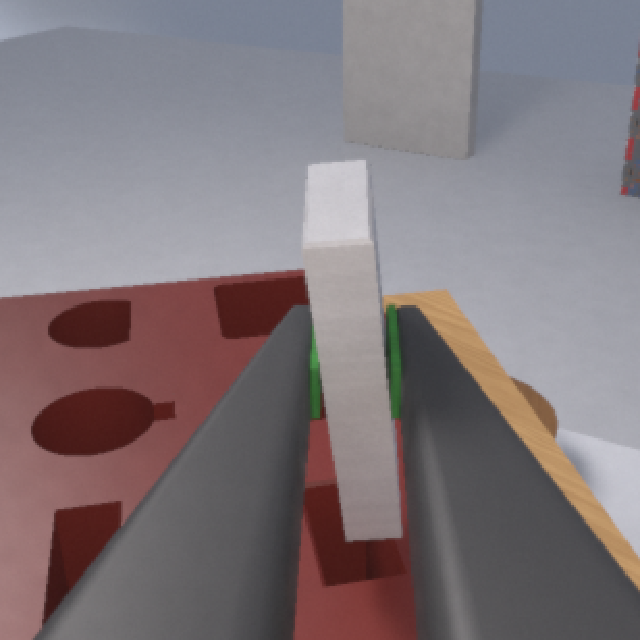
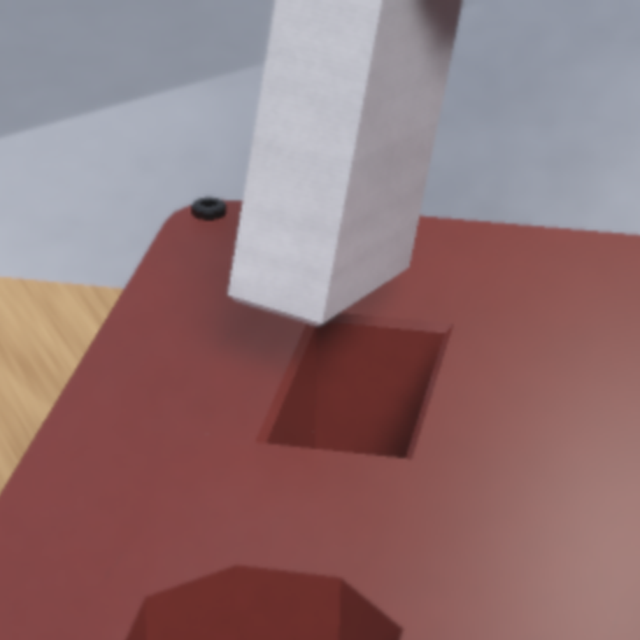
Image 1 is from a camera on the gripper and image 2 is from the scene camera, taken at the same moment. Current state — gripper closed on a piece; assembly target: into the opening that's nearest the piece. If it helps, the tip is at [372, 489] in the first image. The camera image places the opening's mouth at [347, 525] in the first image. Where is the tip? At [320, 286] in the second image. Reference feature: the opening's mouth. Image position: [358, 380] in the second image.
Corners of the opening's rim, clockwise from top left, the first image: [300, 485], [366, 476], [401, 570], [326, 583]
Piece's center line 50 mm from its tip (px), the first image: [351, 315]
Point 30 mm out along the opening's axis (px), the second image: [367, 145]
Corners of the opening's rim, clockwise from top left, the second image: [317, 313], [445, 326], [405, 454], [264, 439]
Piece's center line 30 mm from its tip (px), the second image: [367, 33]
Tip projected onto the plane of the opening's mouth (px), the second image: [319, 368]
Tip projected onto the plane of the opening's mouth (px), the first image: [372, 528]
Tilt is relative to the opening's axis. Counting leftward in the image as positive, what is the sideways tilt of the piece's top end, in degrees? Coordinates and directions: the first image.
5°
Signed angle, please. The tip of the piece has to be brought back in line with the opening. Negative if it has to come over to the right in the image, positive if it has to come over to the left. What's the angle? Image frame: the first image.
5°
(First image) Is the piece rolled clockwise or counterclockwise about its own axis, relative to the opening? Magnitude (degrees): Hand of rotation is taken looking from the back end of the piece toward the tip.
Clockwise, 13 degrees
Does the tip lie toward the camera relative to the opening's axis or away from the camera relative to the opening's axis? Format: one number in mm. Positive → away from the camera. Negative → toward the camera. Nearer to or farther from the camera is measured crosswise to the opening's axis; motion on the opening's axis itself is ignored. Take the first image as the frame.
-0.7
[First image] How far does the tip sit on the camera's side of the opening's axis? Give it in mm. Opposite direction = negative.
0.7
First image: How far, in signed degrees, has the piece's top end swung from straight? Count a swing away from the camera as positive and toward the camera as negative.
-10°
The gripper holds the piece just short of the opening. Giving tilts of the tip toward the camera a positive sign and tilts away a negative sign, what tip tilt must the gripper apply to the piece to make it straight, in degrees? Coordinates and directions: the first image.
+10°
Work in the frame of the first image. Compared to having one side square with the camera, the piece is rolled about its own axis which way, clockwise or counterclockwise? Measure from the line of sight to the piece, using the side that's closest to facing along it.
Clockwise
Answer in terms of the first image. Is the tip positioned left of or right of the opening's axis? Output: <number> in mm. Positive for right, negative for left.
5.6
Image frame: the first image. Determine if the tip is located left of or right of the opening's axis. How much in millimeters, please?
Right, 5.6 mm
